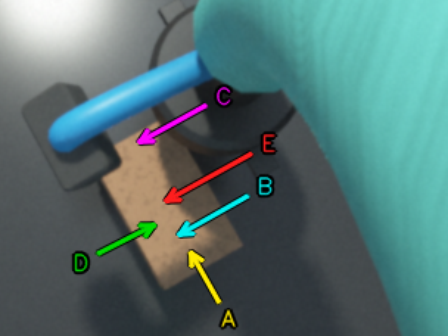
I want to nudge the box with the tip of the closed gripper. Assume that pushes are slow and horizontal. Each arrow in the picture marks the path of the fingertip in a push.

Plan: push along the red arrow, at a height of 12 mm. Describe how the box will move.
It slides along with almost no turn.
